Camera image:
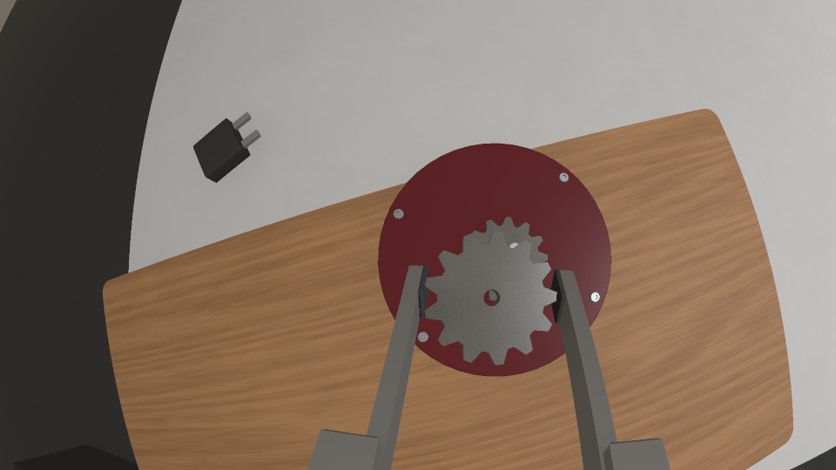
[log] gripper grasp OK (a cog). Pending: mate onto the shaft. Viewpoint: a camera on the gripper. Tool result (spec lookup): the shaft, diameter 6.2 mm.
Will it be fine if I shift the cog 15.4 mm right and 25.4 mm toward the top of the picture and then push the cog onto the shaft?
Not yet. Tilt the cog's upper end 3 deg left, pivoting on its leading end. Then make that move, and push it straight on.
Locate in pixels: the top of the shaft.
(514, 248)
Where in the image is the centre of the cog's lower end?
(489, 298)
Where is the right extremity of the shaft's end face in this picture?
(519, 248)
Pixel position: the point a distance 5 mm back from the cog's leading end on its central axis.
(490, 297)
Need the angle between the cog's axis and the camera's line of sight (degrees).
7
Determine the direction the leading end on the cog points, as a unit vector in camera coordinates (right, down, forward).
[0.06, 0.17, 0.98]
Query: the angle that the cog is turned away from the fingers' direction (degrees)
41
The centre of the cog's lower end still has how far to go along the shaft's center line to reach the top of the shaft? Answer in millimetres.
Can't tell exactly from nearly end-on: about 16 to 37 mm. A side view would help.
